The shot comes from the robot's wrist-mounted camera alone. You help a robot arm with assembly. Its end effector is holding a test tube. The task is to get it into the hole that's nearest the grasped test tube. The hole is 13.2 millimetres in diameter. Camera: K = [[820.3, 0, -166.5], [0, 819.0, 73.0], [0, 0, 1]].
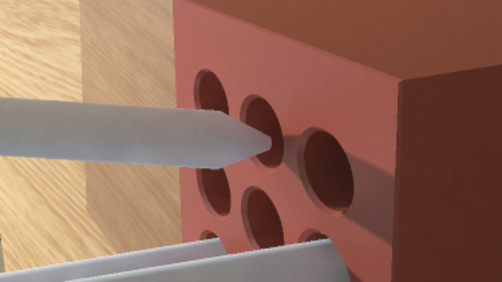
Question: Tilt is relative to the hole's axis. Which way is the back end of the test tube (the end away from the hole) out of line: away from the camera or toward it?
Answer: Toward it

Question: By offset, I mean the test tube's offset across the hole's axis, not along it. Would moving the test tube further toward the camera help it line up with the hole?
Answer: No
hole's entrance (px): (260, 133)
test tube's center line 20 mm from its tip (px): (159, 136)
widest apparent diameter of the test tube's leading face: 14 px
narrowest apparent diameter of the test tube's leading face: 8 px
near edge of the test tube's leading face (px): (271, 142)
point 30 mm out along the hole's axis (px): (99, 159)
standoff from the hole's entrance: 0.4 mm
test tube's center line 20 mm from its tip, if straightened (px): (158, 160)
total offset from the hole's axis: 3.1 mm
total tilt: 13°
